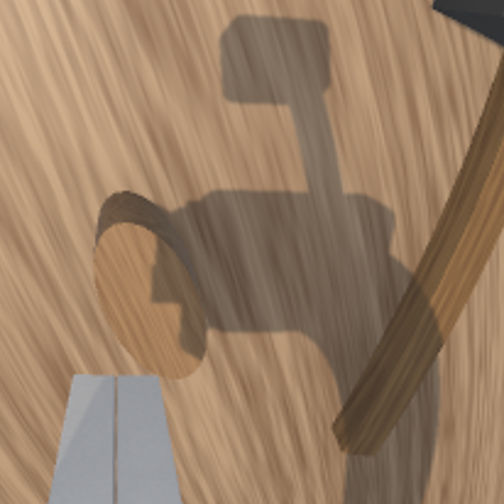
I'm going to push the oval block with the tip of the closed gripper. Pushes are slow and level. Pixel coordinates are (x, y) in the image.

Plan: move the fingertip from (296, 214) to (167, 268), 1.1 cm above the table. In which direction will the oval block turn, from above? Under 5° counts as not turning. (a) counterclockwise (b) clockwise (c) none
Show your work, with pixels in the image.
In the image, it goes mostly left.
The center of mass is at (150, 285). Projected to the push's height, it's at (149, 278).
The push's line passes through the center of mass.
Pushing left, through the center of mass, slides it with almost no turn.
Answer: c
